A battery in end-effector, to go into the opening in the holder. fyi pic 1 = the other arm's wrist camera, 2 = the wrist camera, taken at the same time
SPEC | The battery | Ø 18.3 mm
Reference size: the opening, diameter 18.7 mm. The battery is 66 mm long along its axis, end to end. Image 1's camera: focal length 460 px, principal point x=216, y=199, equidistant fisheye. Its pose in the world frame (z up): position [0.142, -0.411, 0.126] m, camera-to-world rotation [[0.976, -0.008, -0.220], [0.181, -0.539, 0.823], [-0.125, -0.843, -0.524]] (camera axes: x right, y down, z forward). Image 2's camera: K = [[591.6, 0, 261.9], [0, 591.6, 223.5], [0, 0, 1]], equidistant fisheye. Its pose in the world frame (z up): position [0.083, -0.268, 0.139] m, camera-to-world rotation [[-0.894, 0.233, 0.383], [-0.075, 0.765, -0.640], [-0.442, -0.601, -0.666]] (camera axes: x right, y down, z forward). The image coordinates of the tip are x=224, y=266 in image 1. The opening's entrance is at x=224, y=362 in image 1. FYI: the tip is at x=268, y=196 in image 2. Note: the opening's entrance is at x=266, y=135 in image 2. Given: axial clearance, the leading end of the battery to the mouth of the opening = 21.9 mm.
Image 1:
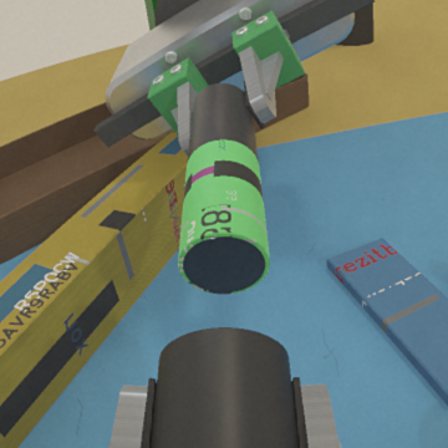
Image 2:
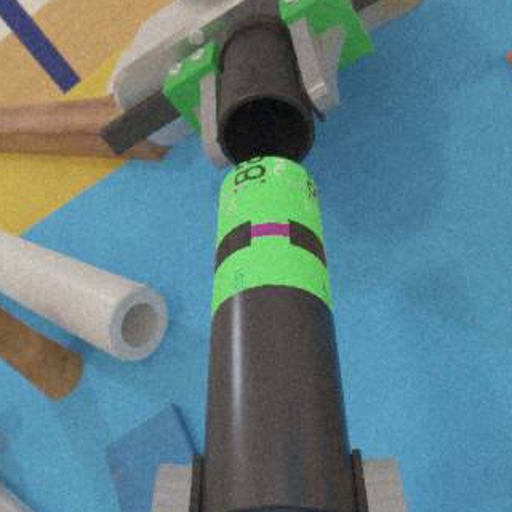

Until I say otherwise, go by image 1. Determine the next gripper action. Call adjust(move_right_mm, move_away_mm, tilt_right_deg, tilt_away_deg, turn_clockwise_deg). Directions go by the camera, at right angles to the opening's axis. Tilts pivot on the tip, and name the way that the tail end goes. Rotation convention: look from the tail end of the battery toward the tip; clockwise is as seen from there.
adjust(-0.1, -0.2, 0, 0, 0)
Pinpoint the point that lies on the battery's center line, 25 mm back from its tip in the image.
x=223, y=188
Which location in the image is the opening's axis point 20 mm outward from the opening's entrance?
x=223, y=273
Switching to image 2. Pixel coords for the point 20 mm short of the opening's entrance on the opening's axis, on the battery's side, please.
x=268, y=189
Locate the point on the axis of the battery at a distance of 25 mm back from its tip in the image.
x=271, y=291
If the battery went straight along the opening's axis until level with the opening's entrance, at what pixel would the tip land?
x=266, y=136
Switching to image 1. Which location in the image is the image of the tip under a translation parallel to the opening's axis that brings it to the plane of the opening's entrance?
x=224, y=362
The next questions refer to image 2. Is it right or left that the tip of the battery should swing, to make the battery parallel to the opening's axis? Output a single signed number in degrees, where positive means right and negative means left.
0
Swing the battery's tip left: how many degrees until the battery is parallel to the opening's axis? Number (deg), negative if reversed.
0
